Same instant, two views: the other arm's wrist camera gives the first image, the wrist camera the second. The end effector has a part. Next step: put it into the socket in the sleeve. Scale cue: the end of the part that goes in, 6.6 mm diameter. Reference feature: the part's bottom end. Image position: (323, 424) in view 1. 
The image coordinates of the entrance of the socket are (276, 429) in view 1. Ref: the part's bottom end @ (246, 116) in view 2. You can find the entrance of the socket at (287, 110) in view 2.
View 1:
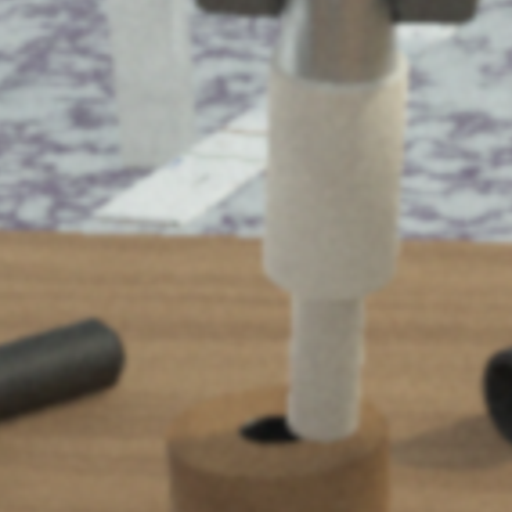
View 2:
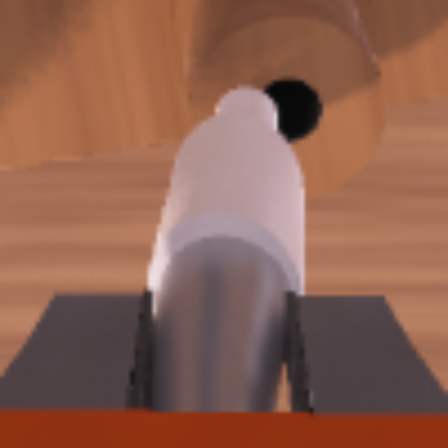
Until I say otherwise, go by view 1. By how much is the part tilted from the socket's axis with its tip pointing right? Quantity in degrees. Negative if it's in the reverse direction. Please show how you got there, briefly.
Tip at (323, 424)
30 mm back along its center line: (335, 128)
If it were straight, that would be at (306, 116)
The difference has a component of 28.3 px right
At about 11.3 px/mm, that's 28.3 / 11.3 = 2.5 mm
Its rear end leans asin(2.5 / 30) = 5° that way, so its tip points left
So: -5
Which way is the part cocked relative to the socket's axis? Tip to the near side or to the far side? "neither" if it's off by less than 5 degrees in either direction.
Far side
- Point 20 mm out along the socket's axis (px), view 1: (263, 229)
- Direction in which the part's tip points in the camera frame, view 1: [-0.06, 0.86, 0.51]
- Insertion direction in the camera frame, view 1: [0.03, 0.91, 0.42]
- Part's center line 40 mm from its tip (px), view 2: (221, 327)
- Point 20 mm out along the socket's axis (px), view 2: (308, 215)
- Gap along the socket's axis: 0.5 mm
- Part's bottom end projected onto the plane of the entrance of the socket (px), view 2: (245, 114)
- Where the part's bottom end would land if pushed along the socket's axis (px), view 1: (323, 429)
